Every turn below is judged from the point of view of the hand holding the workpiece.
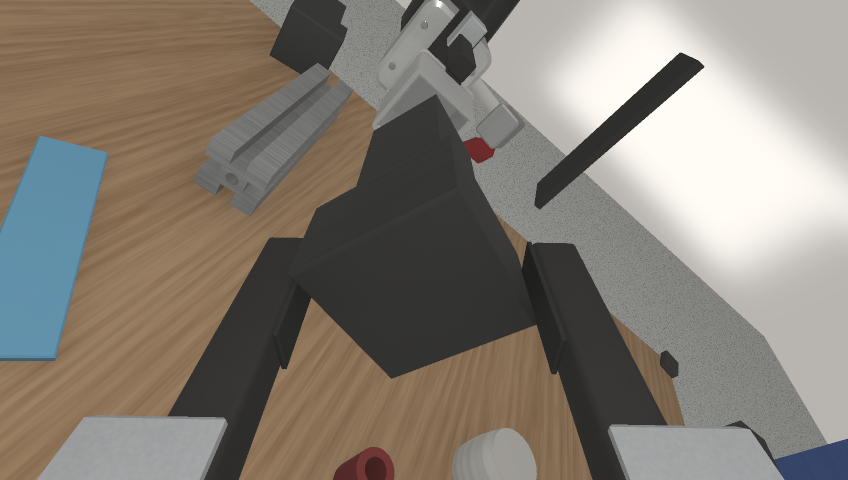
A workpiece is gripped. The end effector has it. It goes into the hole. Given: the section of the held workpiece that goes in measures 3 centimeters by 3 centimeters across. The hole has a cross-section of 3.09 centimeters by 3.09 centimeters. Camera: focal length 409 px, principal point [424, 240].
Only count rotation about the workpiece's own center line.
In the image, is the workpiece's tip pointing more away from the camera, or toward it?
away
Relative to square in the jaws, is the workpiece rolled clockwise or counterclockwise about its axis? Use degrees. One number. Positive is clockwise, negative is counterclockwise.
-31
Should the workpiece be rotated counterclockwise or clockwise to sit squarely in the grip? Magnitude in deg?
clockwise, 31°
